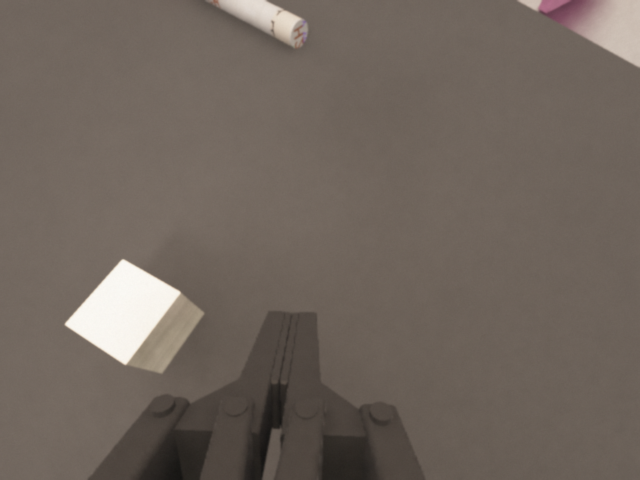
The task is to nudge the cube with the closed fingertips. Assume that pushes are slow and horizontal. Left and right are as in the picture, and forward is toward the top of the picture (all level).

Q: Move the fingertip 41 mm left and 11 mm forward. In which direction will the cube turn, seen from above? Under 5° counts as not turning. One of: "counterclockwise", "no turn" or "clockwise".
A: counterclockwise

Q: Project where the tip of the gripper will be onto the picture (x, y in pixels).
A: [173, 298]

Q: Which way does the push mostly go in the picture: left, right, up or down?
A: left
